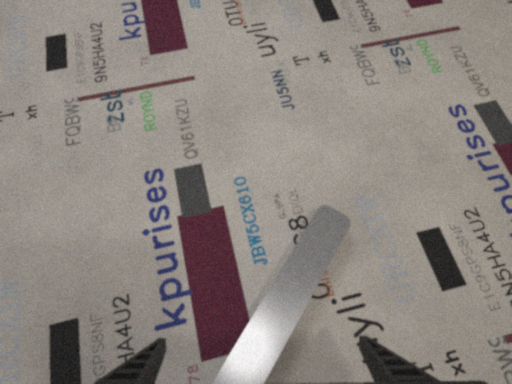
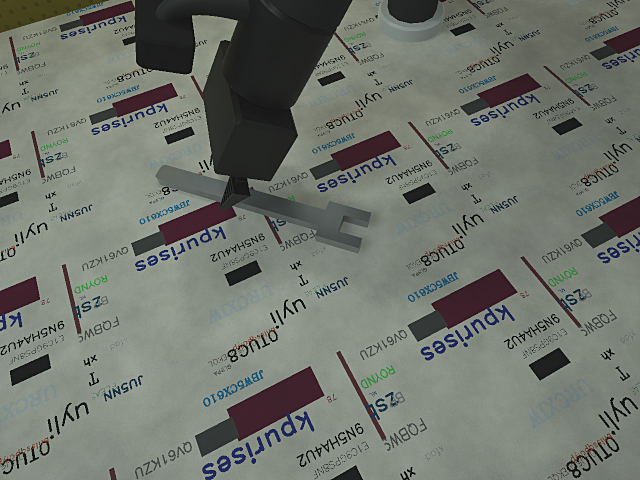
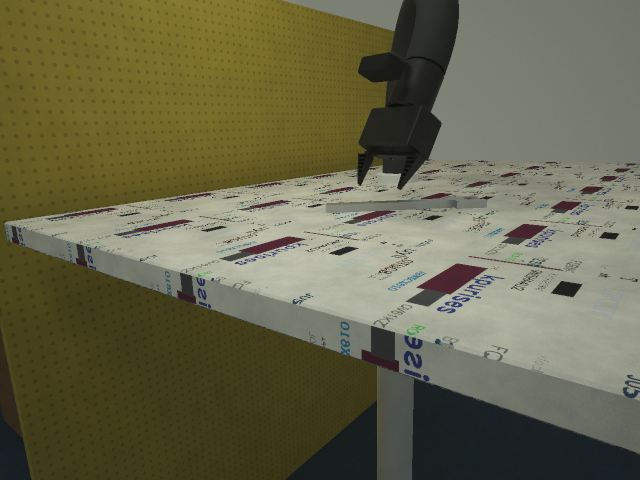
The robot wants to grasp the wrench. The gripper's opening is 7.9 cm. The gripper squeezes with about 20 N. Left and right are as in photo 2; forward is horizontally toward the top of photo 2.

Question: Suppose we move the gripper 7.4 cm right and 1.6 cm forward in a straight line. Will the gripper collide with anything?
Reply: No.
